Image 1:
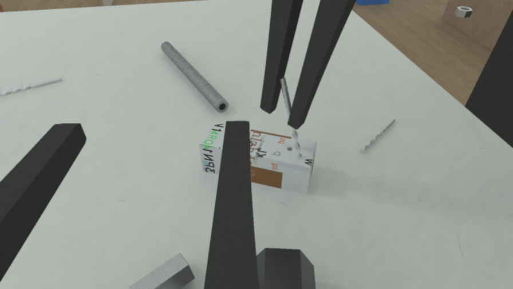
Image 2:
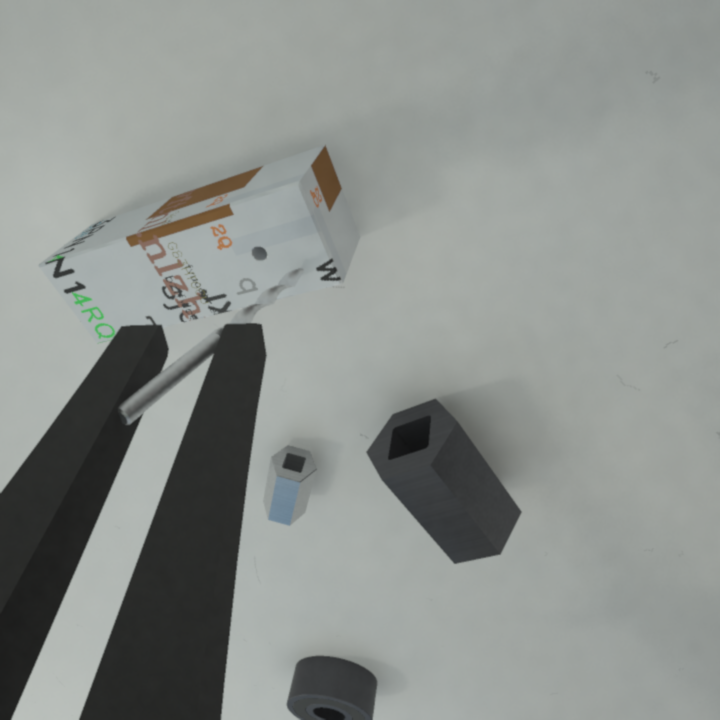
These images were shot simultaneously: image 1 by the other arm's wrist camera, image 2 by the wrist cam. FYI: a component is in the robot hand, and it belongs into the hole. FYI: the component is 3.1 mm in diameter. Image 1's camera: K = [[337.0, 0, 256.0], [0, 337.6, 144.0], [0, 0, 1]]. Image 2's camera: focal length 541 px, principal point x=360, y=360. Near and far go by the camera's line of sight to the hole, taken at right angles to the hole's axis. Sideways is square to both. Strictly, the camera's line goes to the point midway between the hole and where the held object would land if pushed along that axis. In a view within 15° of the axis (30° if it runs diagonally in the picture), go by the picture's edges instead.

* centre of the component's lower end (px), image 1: x=299, y=156
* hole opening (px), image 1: x=289, y=148
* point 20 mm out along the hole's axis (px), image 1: x=292, y=121
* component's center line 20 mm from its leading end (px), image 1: x=292, y=126
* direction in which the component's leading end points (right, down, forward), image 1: [0.24, 0.84, 0.49]
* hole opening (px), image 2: x=259, y=253
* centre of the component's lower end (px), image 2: x=299, y=272
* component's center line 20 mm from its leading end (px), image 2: x=240, y=320
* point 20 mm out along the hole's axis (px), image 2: x=225, y=304
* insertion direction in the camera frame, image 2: [0.16, -0.61, 0.78]
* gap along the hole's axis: 1 mm
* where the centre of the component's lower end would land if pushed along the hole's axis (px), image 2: x=300, y=270
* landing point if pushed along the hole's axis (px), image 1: x=299, y=157
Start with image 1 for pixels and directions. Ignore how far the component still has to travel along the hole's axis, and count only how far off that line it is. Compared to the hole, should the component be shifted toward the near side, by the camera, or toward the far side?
Toward the far side, 7 mm.
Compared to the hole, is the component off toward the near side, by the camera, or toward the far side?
Toward the near side, 7 mm.
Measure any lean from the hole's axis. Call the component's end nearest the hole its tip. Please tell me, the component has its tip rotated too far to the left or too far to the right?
Too far to the right.
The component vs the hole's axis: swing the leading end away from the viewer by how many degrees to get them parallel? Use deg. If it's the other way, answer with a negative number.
8
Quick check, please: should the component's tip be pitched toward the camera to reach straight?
No
